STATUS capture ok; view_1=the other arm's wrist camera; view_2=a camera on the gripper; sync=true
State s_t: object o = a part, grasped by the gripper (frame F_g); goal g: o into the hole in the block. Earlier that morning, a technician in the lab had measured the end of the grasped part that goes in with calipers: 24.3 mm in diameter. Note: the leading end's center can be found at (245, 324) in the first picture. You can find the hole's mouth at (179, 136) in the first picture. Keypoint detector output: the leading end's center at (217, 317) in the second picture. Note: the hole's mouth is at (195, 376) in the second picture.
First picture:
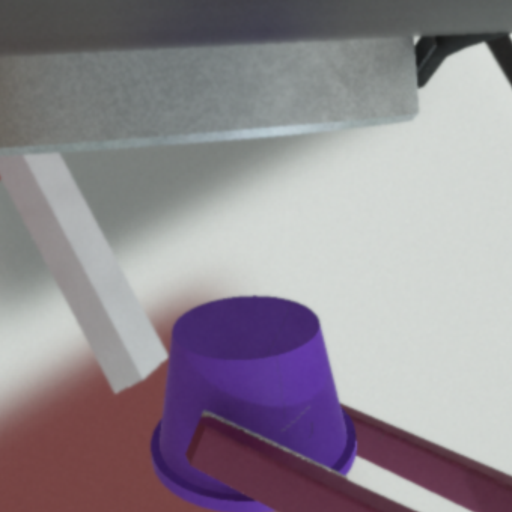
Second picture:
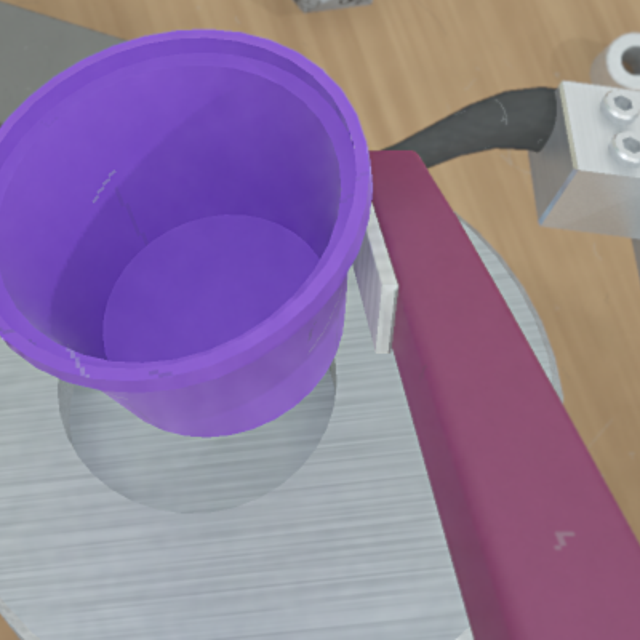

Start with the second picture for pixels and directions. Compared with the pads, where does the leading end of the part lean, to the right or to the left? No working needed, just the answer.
Right
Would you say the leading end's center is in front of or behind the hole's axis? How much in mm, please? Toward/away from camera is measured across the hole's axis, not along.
In front, 10 mm
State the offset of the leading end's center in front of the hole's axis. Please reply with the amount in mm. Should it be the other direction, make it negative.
10
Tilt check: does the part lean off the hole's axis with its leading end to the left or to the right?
Right
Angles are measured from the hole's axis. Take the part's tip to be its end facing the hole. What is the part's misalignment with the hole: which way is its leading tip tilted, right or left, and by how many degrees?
Right, 9 degrees
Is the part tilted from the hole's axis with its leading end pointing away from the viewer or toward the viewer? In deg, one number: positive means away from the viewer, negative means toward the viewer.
-3
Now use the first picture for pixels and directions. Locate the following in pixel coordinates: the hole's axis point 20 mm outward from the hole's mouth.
(188, 252)
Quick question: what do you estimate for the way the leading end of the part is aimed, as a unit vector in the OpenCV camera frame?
[-0.06, -0.98, -0.18]
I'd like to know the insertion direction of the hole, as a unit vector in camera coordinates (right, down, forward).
[-0.08, -1.00, -0.02]
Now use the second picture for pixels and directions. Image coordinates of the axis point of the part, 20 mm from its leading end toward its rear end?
(162, 199)
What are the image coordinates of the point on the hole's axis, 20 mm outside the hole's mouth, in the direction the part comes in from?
(178, 295)
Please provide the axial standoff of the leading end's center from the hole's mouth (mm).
32 mm
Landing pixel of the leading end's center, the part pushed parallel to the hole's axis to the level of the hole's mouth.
(238, 448)
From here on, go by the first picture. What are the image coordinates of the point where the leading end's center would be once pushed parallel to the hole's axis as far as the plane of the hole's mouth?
(230, 133)
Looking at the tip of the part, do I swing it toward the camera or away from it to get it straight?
Away
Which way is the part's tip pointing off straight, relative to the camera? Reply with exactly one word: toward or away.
toward
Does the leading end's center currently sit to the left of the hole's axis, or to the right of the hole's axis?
Right
